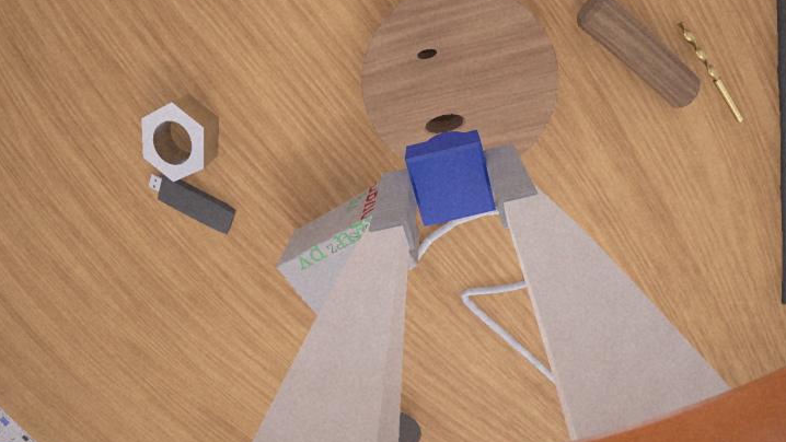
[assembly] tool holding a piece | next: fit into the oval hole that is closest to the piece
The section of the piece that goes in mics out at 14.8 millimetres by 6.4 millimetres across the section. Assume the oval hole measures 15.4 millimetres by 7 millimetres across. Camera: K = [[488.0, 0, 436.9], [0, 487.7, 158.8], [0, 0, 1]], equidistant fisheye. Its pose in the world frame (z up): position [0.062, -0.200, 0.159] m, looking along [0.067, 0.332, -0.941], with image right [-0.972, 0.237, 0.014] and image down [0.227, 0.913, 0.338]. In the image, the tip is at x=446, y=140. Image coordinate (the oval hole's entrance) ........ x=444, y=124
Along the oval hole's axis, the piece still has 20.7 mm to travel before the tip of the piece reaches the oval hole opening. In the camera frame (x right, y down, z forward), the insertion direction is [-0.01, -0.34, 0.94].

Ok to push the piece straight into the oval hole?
Yes. It's lined up and straight, so guide it straight in.

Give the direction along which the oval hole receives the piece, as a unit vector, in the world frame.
[0.00, 0.00, -1.00]

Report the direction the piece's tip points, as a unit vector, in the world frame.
[0.00, -0.01, -1.00]

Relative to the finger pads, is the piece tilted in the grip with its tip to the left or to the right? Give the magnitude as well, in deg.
0 degrees
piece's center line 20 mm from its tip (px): x=448, y=160
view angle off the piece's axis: 18 degrees
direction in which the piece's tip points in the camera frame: [-0.02, -0.34, 0.94]
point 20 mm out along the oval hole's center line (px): x=446, y=139
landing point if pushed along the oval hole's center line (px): x=444, y=124
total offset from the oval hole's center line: 0.000 m
